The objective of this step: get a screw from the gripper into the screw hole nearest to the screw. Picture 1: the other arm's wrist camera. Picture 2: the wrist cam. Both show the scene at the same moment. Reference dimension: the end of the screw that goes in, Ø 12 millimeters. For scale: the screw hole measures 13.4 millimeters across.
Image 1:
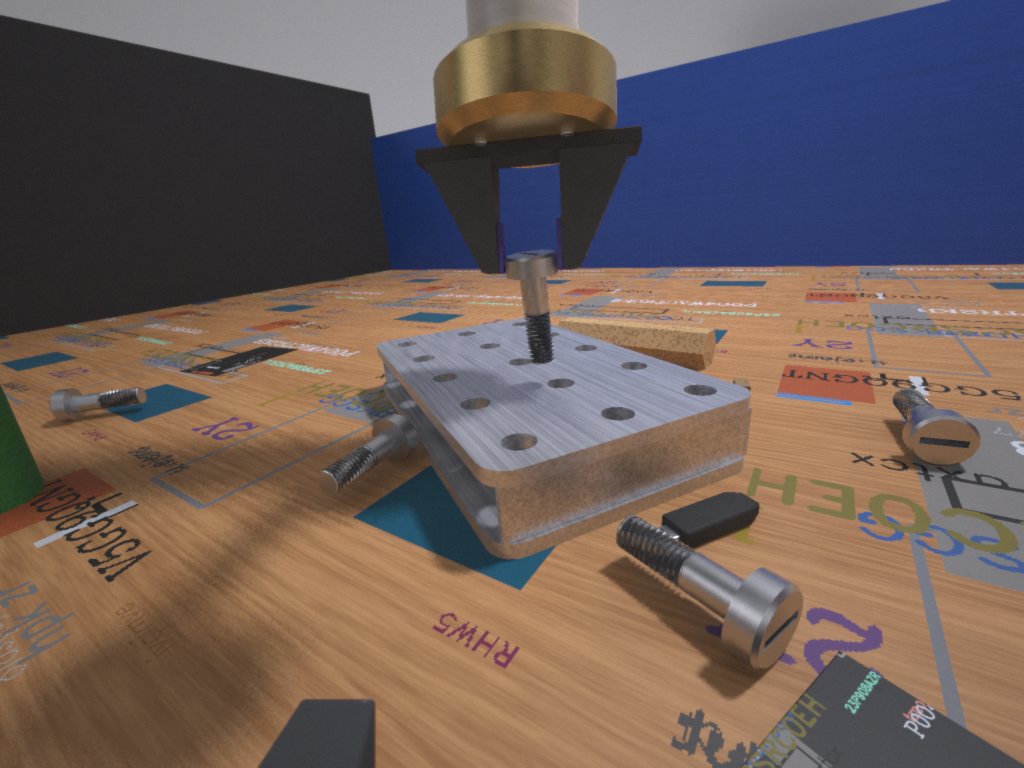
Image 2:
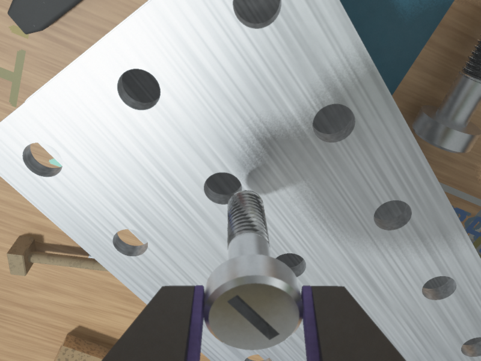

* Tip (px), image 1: (542, 360)
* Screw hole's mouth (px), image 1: (560, 383)
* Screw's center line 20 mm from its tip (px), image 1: (537, 319)
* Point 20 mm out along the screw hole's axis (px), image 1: (558, 342)
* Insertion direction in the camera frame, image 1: [0.07, 0.94, 0.34]
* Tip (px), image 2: (245, 205)
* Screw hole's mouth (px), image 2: (222, 188)
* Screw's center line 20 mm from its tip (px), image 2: (248, 241)
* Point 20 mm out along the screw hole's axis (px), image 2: (219, 223)
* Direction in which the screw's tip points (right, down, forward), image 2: [-0.03, -0.47, 0.88]
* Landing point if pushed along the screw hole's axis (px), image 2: (245, 185)
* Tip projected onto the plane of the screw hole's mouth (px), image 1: (543, 384)
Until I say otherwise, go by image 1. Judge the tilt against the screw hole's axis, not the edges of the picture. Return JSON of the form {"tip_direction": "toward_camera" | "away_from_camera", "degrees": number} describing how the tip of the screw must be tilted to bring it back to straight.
{"tip_direction": "toward_camera", "degrees": 4}
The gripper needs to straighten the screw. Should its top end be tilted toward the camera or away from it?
away
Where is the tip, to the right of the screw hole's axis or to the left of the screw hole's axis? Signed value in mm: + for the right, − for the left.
-8.1
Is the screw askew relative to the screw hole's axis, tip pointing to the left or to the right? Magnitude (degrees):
3 degrees right
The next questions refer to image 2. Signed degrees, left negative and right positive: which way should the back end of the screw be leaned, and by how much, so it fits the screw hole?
-3°
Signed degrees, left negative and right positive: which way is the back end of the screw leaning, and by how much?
+3°
